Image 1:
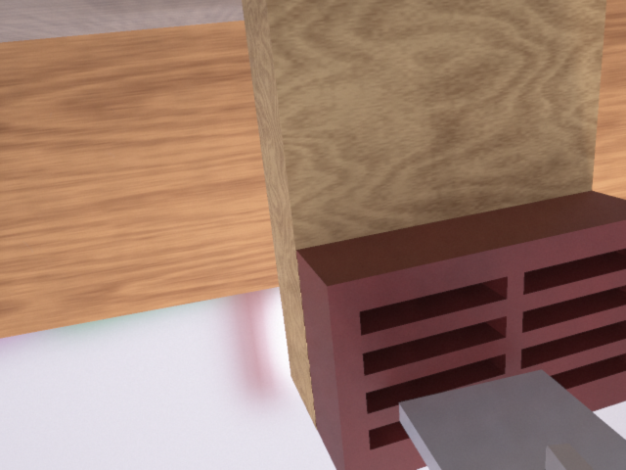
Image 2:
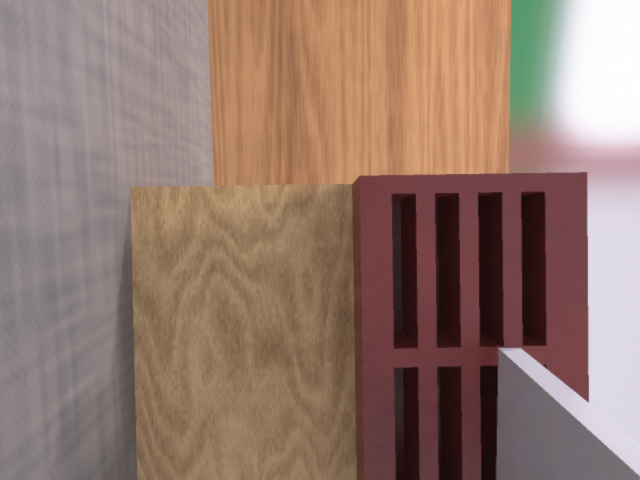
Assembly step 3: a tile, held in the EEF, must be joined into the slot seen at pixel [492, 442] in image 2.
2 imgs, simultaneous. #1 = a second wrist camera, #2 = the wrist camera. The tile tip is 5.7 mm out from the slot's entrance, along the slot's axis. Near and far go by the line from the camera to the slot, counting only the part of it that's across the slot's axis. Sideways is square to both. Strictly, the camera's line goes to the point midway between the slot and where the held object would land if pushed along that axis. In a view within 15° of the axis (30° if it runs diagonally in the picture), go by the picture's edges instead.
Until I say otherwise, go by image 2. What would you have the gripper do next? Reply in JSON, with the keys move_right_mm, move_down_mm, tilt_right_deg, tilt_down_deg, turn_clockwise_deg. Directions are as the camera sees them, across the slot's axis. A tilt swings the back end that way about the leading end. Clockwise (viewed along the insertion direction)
{"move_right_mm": -2.4, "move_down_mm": 7.6, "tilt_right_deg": 1, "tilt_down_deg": -5, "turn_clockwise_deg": 0}
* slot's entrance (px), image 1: (438, 383)
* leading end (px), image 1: (471, 394)
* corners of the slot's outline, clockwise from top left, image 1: (365, 392), (505, 353), (505, 373), (367, 414)
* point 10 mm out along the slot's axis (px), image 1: (456, 402)
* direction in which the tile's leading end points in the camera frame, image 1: [-0.22, -0.28, 0.93]
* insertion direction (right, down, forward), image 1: [-0.29, -0.29, 0.91]
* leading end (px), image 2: (507, 423)
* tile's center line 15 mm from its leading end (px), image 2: (527, 448)
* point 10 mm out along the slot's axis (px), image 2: (504, 456)
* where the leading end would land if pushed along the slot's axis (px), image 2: (500, 416)
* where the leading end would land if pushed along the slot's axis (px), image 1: (461, 383)
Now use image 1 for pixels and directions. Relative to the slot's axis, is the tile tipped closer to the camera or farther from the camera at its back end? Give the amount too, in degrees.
4° closer
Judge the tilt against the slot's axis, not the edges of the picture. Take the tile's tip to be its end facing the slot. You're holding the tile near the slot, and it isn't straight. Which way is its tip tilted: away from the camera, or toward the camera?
away
